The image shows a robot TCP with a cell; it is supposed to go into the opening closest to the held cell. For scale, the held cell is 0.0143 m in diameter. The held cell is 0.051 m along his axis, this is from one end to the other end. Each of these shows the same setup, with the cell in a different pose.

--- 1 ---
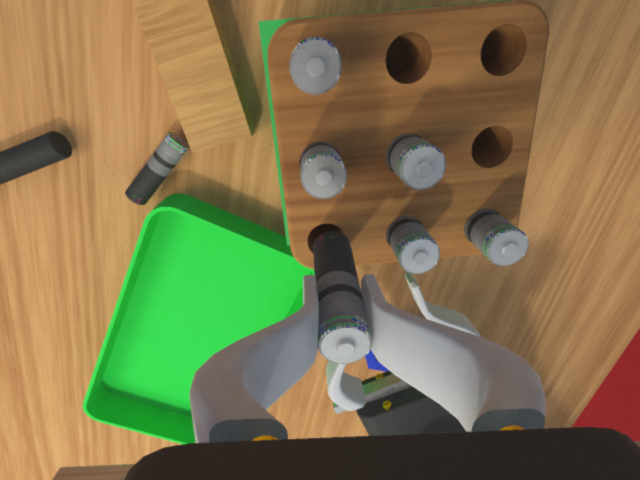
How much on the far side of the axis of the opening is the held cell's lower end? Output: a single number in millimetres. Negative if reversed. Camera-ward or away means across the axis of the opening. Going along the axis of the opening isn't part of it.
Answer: 1
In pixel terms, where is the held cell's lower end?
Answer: (331, 246)

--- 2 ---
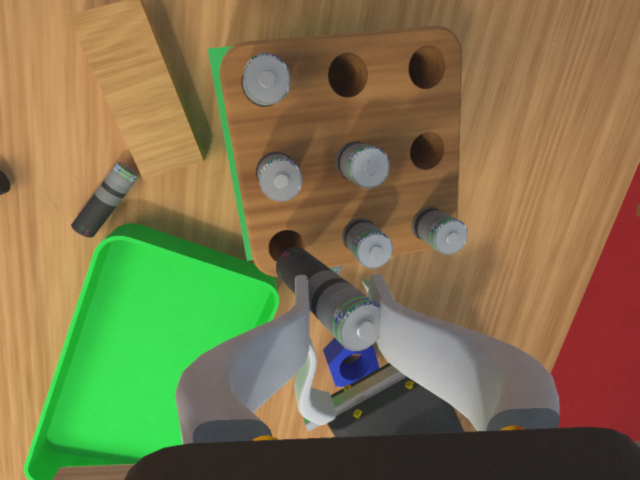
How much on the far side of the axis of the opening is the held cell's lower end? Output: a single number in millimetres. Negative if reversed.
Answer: 3
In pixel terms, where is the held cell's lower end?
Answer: (293, 264)

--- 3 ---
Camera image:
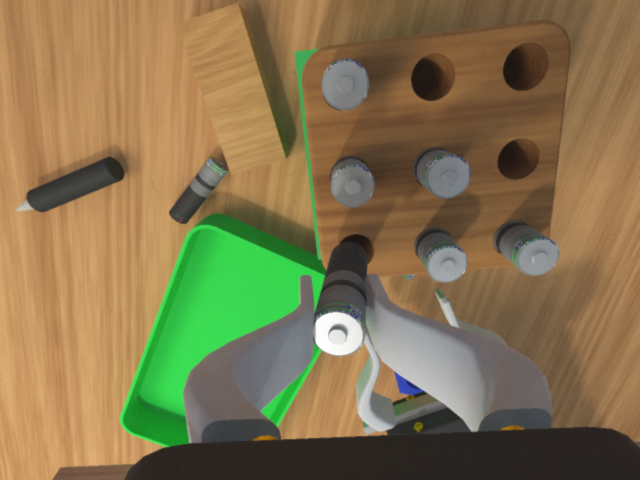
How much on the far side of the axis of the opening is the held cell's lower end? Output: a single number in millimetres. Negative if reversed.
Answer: -1
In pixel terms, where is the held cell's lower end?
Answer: (348, 258)

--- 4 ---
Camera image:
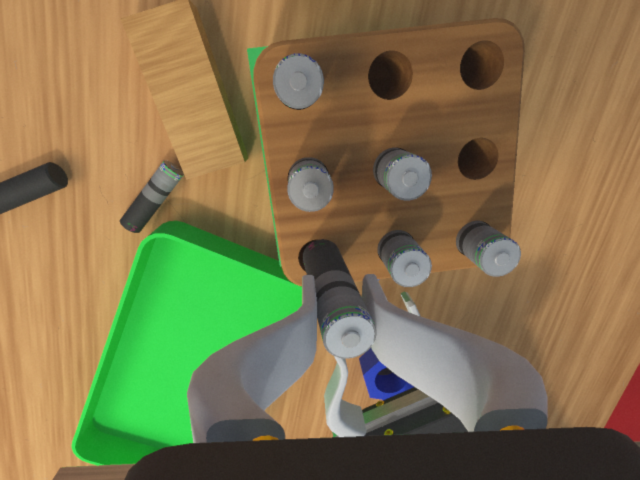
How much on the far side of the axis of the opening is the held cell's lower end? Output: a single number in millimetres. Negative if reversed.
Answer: -1
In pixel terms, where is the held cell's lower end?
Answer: (321, 256)

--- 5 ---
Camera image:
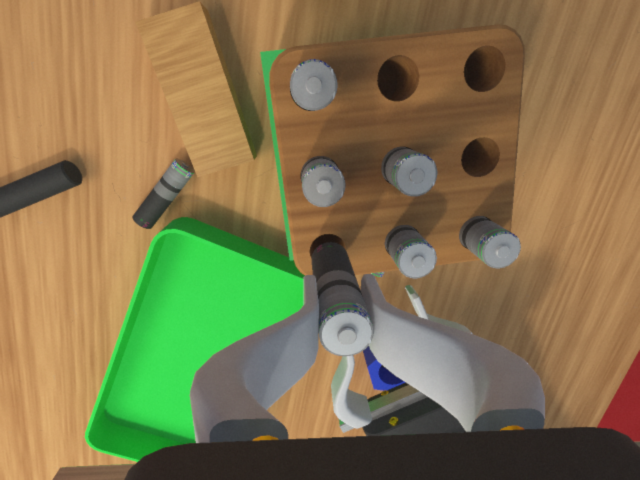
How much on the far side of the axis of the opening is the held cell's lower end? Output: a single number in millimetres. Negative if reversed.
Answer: 0
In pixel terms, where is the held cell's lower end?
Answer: (329, 259)

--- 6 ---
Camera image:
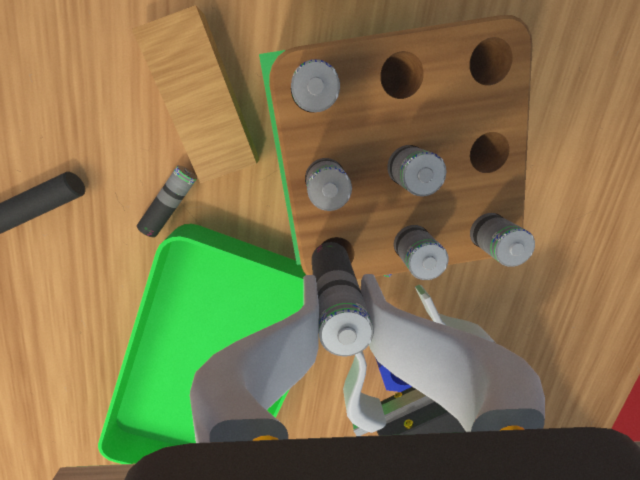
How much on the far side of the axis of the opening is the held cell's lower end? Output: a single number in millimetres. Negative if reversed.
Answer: -1
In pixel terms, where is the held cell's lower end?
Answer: (329, 259)

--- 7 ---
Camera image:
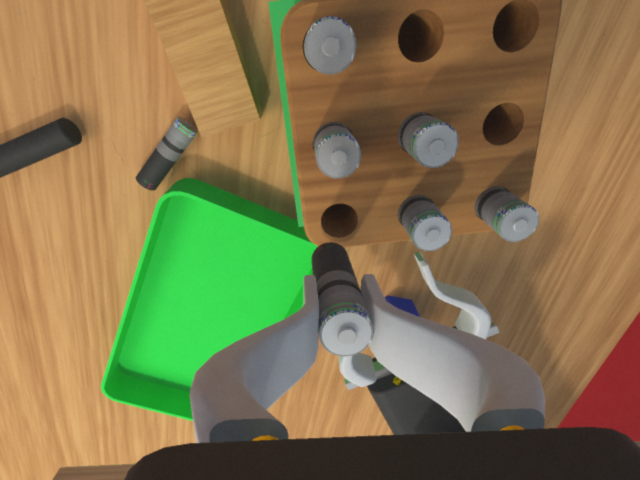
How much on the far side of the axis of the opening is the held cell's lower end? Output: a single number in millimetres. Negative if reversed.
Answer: 10
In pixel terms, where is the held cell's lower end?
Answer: (329, 259)

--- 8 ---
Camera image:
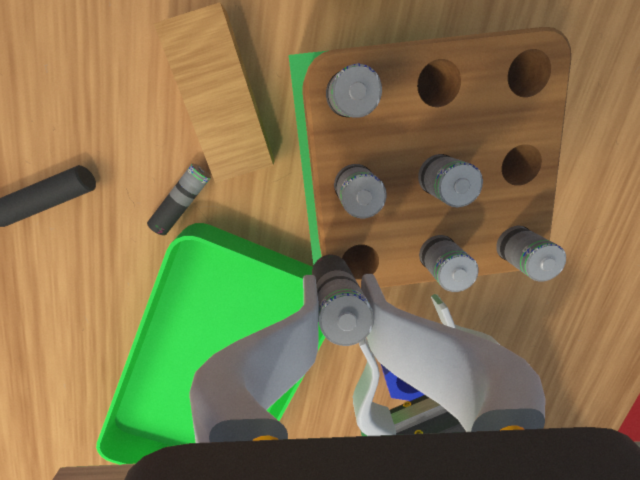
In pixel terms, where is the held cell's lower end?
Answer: (330, 272)
